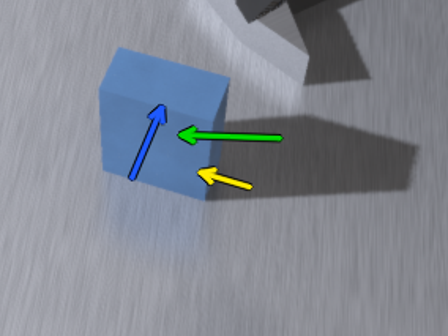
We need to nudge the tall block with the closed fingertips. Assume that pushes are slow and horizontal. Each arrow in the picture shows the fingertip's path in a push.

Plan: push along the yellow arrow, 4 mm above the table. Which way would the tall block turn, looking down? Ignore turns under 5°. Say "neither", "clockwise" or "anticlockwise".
neither
